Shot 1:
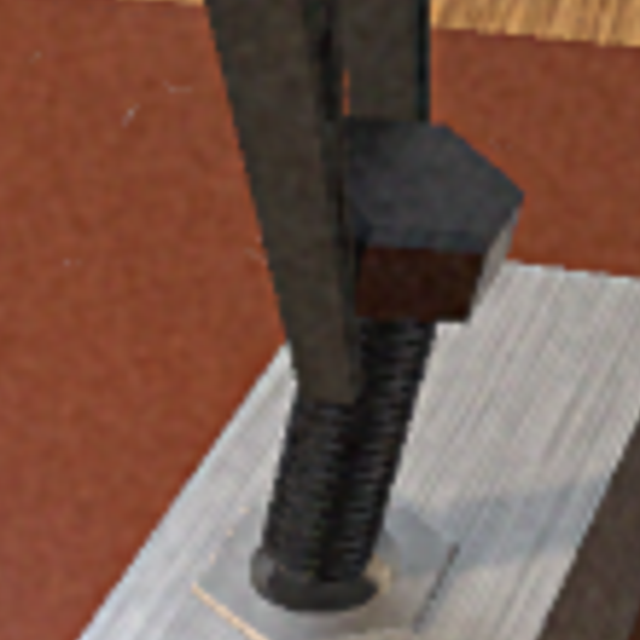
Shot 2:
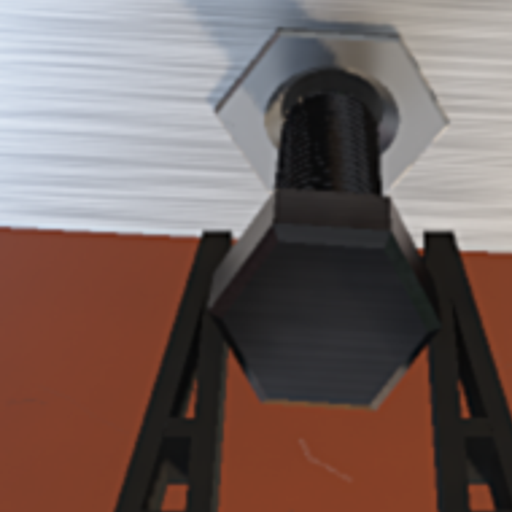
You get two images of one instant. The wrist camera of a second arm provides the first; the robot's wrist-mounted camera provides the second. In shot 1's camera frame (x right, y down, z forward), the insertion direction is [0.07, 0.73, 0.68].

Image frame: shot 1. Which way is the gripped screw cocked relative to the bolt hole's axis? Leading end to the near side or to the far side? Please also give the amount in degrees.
Far side, 6 deg
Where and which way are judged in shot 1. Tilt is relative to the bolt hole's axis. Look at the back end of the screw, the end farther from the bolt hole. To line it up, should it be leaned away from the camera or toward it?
Away
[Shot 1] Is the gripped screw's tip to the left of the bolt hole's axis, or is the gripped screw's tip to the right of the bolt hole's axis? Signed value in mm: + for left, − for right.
0.7
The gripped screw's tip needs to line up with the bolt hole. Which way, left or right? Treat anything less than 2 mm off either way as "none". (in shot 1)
none
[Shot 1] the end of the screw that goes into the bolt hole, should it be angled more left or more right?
right
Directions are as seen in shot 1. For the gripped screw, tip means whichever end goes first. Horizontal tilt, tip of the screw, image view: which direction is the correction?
Right
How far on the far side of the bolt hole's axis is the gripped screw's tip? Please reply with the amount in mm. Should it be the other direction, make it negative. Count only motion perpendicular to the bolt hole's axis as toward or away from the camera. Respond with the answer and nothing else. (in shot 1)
0.6
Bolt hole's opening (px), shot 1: [325, 564]
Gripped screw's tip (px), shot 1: [317, 548]
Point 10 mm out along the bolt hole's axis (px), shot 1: [316, 488]
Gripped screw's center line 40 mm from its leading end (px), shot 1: [396, 235]
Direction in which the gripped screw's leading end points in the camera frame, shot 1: [-0.21, 0.66, 0.72]
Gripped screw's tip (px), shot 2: [329, 134]
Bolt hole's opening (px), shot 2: [331, 120]
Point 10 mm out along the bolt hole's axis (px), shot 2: [332, 174]
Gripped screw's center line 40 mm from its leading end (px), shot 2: [325, 291]
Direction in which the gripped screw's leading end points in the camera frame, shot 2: [0.01, -0.36, 0.93]
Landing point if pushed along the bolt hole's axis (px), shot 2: [329, 126]
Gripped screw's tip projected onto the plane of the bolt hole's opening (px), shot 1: [318, 561]
